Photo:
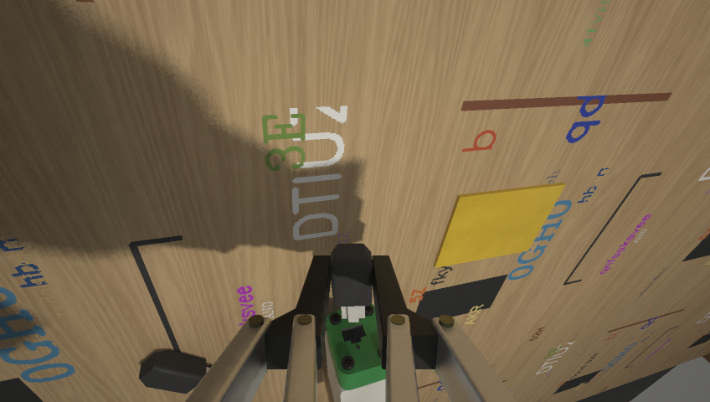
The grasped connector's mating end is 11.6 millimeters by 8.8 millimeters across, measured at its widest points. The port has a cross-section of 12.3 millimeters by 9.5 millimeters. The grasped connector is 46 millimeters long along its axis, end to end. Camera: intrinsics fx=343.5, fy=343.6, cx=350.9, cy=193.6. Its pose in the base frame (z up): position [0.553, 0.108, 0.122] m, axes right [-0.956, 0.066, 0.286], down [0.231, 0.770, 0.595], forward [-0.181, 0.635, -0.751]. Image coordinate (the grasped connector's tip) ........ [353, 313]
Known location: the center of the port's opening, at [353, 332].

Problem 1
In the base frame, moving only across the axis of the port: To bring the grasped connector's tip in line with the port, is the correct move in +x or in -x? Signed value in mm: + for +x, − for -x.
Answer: -0.1

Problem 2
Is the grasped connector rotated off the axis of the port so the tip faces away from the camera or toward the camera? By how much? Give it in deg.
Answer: Toward, 1°

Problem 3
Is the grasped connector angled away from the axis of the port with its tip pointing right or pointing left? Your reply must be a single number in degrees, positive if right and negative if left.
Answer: 2

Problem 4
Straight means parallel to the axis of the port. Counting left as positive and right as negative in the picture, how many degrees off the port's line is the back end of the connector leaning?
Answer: 2°

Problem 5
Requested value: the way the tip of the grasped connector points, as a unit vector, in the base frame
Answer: [0.04, 1.00, 0.03]

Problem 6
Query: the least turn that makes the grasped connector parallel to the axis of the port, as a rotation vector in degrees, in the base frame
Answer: [-2, 0, -2]

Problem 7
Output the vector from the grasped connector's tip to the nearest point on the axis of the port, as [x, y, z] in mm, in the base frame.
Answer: [-0.1, 0.0, -0.1]

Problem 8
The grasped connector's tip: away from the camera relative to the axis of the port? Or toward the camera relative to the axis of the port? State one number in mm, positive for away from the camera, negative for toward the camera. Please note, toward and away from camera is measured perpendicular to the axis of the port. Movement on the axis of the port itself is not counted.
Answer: -0.1

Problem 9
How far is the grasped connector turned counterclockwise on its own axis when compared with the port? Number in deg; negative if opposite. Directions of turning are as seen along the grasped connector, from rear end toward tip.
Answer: -17
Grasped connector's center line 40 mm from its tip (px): [350, 260]
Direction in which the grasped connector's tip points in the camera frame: [0.03, 0.79, 0.61]
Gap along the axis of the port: 19.2 mm
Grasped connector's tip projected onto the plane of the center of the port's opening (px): [353, 333]
